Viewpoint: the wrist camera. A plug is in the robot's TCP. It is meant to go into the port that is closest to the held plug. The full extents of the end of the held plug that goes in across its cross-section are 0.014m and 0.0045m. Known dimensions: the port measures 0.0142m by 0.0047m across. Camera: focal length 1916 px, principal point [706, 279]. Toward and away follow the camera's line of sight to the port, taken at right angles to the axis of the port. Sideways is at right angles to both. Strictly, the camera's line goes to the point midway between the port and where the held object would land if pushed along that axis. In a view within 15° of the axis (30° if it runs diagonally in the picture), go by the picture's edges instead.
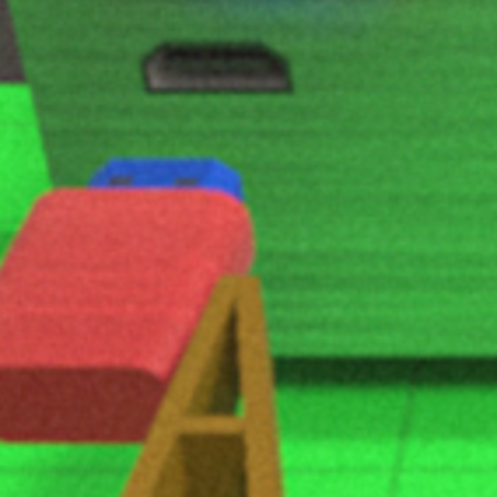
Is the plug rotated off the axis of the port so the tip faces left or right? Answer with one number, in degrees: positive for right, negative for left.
0

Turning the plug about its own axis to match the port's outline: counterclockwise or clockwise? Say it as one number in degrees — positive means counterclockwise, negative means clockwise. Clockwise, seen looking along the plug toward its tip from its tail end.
0

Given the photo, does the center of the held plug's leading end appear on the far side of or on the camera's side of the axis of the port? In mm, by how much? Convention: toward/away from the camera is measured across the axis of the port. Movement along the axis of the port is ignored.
0.1 mm to the far side
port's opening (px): [215, 68]
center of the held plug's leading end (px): [167, 177]
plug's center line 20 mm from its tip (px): [114, 298]
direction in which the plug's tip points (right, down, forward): [0.00, -0.57, 0.82]
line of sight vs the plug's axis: 35°
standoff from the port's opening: 21.9 mm
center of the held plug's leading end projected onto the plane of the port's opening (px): [215, 68]
